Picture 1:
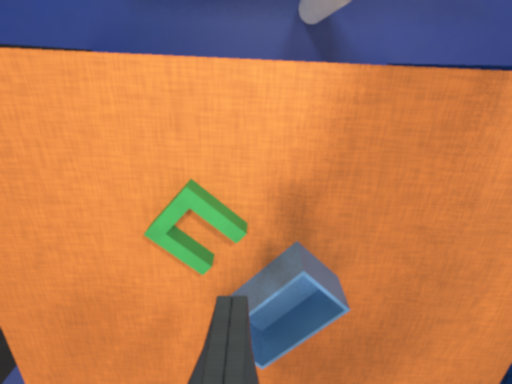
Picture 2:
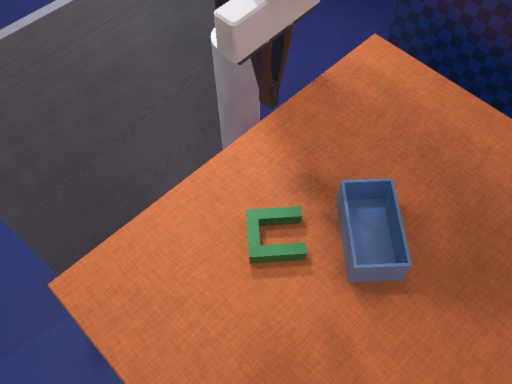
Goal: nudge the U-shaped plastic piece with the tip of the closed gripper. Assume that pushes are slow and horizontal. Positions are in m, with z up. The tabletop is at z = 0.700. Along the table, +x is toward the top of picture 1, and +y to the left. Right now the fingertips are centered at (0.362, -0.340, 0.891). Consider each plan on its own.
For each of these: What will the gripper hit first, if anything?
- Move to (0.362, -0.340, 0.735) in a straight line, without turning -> Nothing
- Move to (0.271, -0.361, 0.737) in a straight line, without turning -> Nothing
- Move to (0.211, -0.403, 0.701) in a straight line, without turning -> The tray
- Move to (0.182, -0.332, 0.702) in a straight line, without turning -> The tray
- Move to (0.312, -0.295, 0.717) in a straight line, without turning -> The U-shaped plastic piece
